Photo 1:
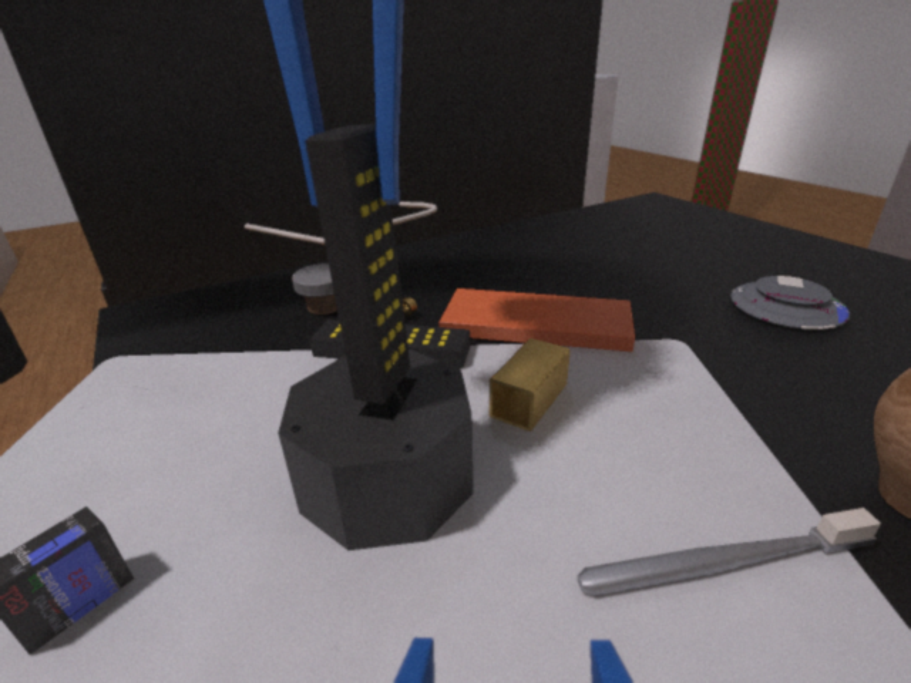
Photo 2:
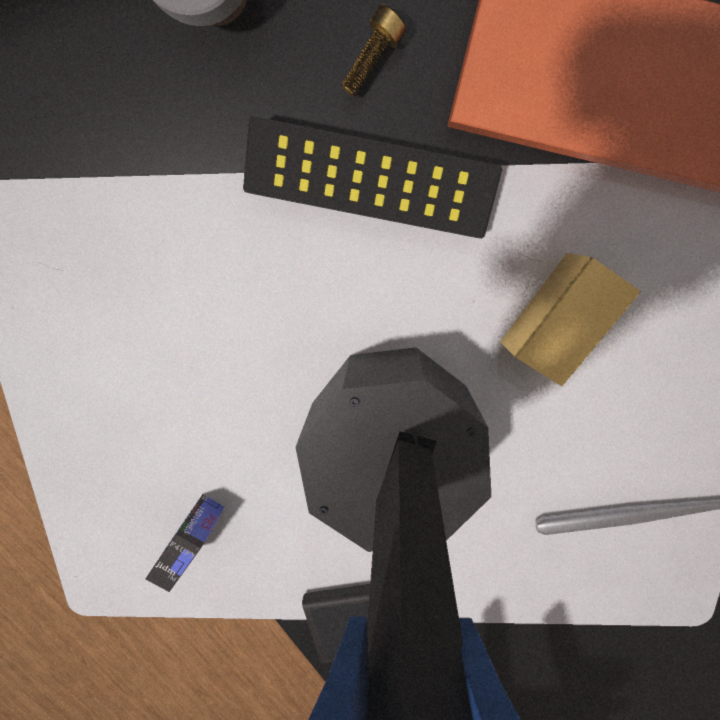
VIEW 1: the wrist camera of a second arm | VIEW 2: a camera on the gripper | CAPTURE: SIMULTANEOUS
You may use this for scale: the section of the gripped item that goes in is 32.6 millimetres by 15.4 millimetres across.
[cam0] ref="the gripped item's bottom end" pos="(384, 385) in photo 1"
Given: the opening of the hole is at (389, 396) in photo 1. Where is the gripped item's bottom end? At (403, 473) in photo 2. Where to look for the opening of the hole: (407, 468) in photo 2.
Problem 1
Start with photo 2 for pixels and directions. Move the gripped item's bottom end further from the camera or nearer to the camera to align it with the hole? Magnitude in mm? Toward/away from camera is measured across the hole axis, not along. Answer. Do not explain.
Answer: further, 1.1 mm
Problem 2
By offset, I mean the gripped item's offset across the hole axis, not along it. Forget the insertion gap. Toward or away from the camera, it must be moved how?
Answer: Away from the camera
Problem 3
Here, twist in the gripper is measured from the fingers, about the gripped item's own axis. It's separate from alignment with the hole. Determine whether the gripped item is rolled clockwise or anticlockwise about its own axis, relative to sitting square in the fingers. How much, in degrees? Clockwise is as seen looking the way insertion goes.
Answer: clockwise, 21 degrees
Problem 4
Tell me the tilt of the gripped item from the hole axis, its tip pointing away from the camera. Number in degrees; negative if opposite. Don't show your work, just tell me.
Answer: +1
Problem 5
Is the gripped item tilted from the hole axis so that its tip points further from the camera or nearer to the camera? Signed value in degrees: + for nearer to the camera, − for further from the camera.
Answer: -1
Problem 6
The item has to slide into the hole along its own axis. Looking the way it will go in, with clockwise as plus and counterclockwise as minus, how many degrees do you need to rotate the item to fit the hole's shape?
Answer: -2°
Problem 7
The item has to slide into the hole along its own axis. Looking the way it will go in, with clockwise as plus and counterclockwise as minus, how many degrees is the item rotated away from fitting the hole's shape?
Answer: +2°
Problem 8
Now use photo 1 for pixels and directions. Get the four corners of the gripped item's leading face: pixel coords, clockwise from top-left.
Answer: (385, 367), (407, 370), (382, 404), (358, 400)
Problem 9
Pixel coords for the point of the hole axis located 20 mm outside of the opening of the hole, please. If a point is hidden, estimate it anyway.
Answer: (385, 362)
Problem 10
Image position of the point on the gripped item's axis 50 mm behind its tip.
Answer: (369, 292)
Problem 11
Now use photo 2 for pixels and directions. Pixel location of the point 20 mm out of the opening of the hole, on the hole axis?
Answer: (409, 493)
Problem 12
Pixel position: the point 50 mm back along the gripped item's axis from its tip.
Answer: (405, 549)
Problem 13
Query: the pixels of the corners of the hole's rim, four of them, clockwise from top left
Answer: (399, 431), (437, 440), (414, 503), (378, 494)
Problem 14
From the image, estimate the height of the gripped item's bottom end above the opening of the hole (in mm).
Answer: 6.3 mm
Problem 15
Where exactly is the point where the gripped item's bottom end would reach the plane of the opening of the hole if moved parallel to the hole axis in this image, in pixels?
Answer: (402, 466)
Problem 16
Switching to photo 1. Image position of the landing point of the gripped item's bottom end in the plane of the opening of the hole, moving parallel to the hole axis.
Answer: (385, 395)
